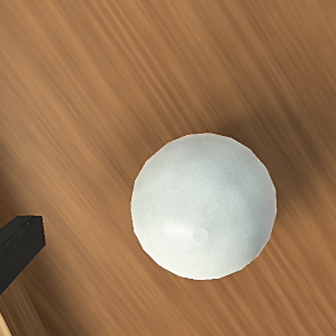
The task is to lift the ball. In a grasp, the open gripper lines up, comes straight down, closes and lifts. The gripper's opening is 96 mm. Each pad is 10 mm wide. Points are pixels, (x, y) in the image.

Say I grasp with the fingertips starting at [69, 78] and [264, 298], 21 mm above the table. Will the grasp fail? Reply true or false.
false
